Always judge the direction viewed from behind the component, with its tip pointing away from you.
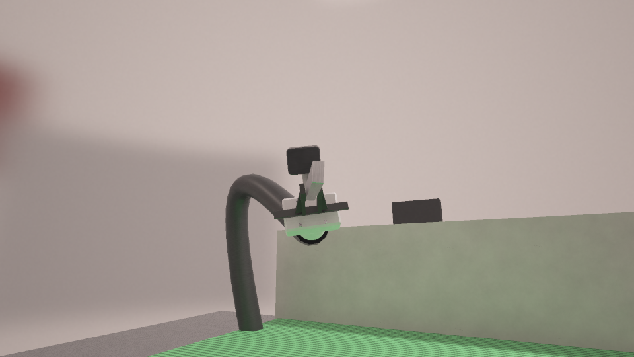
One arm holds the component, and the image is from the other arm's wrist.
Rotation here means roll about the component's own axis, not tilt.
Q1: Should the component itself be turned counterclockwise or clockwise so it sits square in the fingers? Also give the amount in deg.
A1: Clockwise, 11°
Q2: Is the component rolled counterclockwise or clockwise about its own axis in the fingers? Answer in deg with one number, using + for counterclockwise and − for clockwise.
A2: 11
